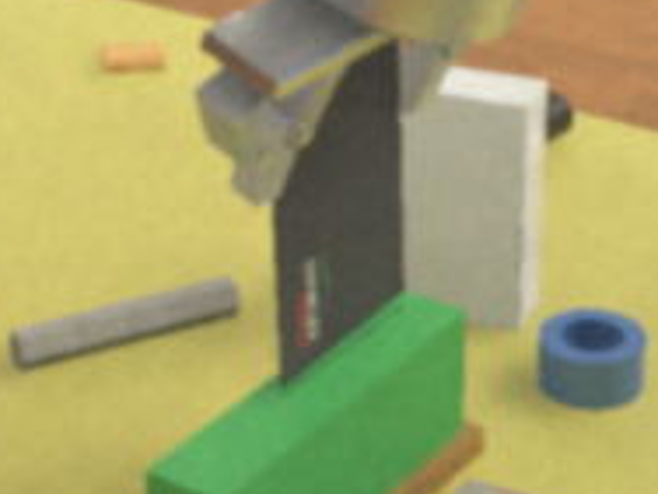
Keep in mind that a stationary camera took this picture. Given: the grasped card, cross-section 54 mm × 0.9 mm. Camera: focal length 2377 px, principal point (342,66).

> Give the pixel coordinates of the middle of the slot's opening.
(342,350)
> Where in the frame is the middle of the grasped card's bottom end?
(344,339)
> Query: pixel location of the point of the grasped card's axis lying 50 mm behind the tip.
(338,166)
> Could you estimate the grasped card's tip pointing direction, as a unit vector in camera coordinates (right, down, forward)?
[0.03, 0.89, 0.45]
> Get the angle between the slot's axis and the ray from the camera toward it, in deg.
59°
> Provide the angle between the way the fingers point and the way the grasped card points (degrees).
21°
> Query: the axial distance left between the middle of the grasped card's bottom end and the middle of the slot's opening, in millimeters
3 mm
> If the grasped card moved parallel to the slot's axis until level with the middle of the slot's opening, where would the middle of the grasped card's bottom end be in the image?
(344,348)
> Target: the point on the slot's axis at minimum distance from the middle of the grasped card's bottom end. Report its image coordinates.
(342,341)
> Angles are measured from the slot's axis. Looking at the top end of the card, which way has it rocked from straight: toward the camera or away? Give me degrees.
Toward the camera, 3°
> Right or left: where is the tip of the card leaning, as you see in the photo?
right
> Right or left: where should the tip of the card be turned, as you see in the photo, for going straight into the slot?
left
